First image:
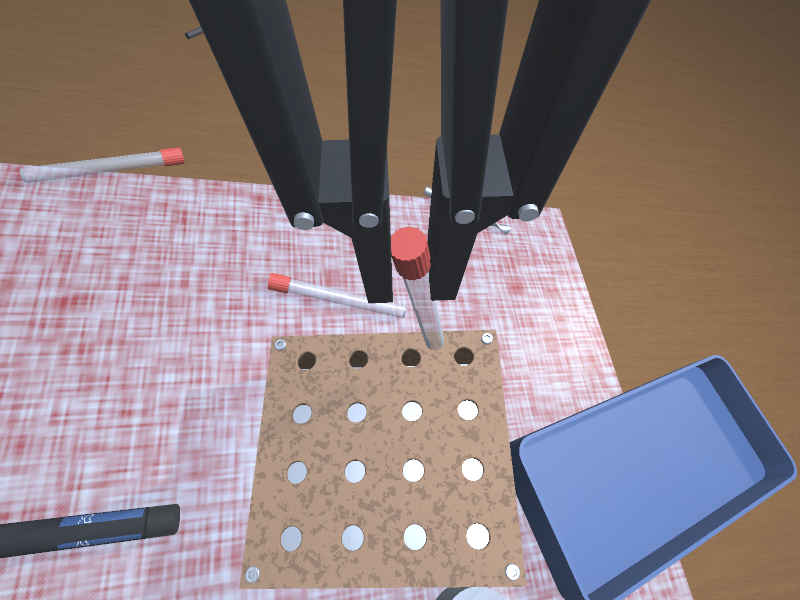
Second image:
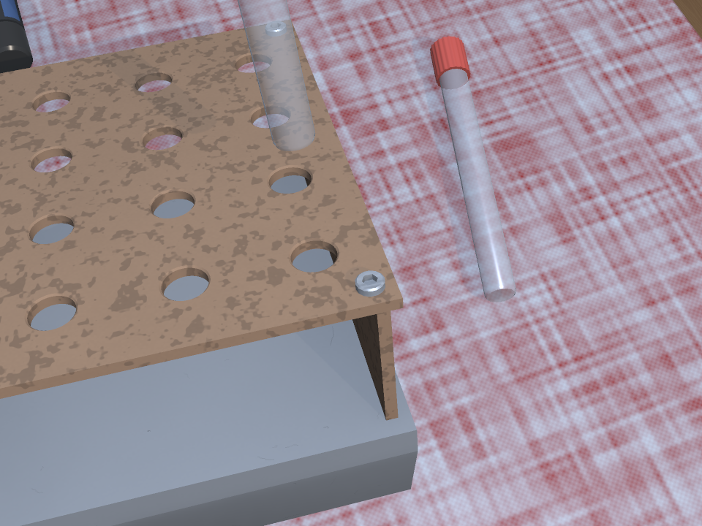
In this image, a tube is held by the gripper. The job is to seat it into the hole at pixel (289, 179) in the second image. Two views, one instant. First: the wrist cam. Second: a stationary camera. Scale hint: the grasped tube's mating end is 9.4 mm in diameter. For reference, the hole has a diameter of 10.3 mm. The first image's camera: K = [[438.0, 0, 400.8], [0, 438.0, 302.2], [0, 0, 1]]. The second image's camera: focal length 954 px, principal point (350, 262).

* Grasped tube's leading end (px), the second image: (294, 140)
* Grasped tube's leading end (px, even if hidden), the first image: (434, 341)
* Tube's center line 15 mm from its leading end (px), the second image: (280, 78)
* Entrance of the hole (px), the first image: (410, 357)
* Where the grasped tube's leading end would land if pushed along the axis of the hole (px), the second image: (304, 210)
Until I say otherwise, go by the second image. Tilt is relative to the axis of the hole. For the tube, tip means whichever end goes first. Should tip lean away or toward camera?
away
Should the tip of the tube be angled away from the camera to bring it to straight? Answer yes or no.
yes
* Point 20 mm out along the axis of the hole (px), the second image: (279, 108)
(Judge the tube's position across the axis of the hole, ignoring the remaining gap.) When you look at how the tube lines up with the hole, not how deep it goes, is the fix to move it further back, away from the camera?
Yes
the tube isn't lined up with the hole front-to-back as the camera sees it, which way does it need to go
back, away from the camera
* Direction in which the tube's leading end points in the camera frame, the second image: [0.16, 0.78, 0.60]
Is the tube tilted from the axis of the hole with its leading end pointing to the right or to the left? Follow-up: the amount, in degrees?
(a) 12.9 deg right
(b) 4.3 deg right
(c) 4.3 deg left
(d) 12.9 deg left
b
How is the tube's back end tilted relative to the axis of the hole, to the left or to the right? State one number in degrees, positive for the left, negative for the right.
4.3
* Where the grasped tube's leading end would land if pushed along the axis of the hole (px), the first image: (434, 355)
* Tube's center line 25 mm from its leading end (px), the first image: (430, 324)
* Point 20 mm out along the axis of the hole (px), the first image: (409, 344)
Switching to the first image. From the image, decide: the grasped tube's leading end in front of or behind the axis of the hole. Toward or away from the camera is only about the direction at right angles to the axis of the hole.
Behind
